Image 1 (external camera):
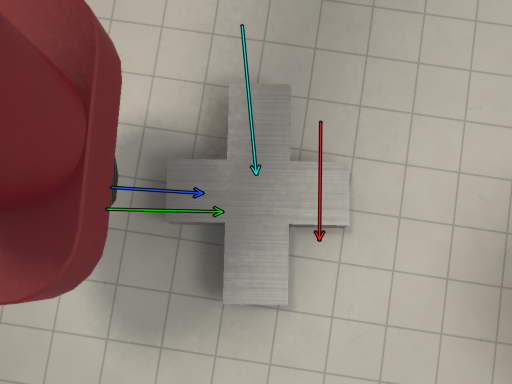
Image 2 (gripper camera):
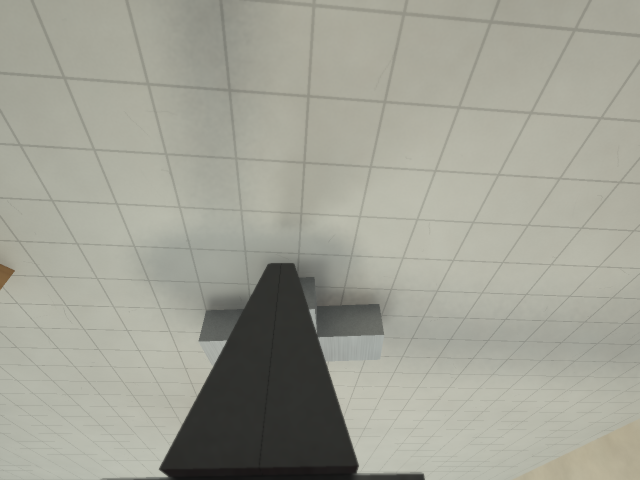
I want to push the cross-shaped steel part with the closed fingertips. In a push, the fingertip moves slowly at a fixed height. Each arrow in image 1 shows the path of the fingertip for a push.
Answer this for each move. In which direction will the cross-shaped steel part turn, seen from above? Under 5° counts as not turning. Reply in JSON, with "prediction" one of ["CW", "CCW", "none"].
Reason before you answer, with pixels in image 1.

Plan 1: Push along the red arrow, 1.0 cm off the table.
Center of mass: [257, 194]
Path: [320, 122] to [319, 239]
Looking along the push, its line passes 2.9 cm left of the center of mass.
Pushing on the left turns it clockwise.
Answer: {"prediction": "CW"}
